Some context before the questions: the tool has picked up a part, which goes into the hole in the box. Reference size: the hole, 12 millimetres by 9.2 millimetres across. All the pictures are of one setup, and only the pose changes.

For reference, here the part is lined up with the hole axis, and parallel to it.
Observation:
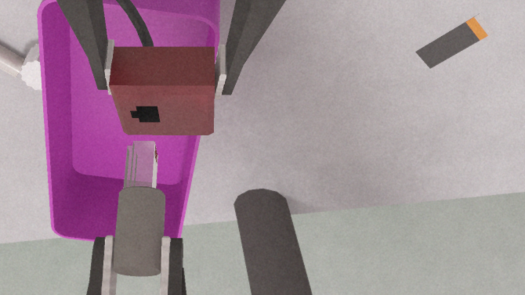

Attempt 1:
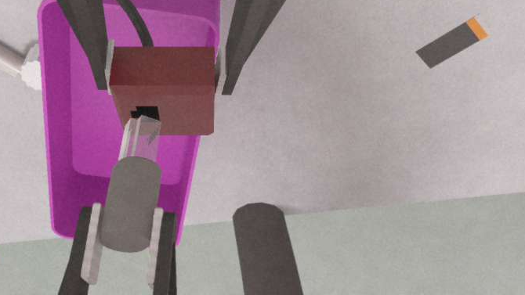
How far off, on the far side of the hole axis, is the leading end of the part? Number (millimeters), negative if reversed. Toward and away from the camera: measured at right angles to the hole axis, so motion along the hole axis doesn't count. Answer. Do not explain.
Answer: -5.1

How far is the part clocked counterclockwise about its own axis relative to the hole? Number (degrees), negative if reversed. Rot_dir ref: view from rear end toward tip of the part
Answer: -27

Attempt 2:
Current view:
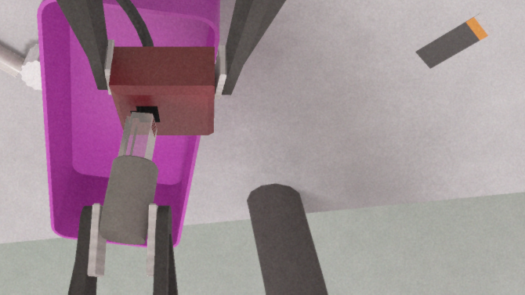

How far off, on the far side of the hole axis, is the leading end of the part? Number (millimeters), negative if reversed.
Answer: -2.4

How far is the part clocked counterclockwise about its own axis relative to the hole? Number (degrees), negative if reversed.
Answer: 2

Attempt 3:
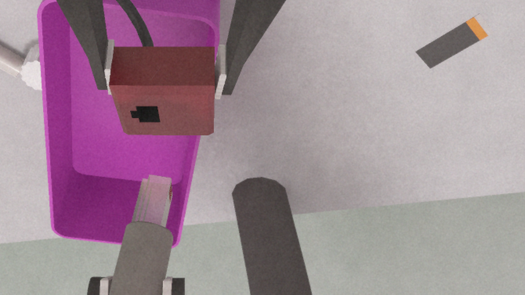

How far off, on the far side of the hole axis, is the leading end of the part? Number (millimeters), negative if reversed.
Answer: -0.6

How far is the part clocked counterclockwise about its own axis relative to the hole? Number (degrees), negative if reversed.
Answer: -1
